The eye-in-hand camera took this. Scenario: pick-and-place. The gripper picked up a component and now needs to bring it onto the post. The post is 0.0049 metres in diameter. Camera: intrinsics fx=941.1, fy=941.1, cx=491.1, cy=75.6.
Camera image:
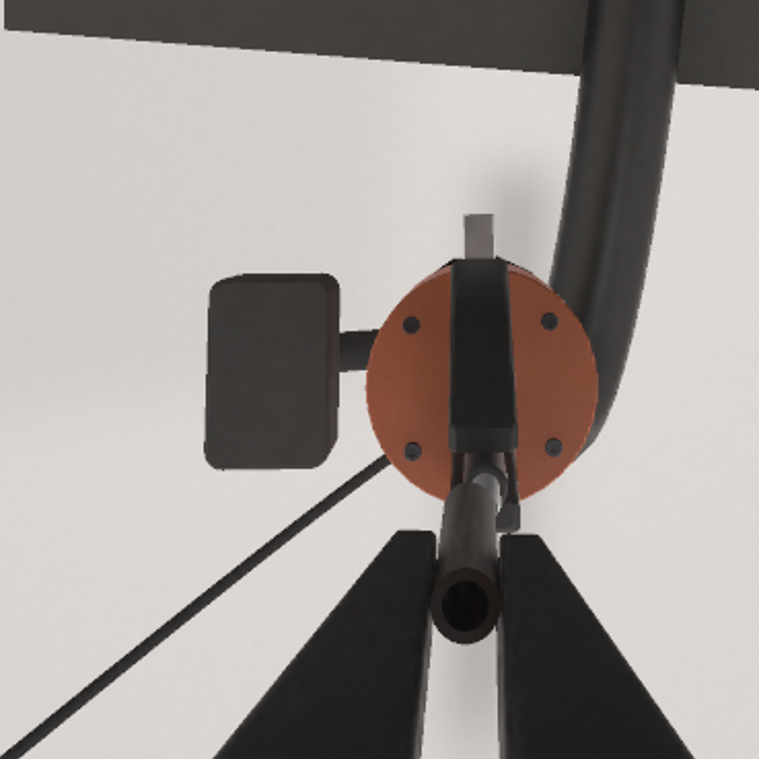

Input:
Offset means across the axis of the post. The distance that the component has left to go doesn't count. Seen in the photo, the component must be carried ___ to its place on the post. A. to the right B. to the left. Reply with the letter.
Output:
A
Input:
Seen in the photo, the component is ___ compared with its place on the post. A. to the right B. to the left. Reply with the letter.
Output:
B
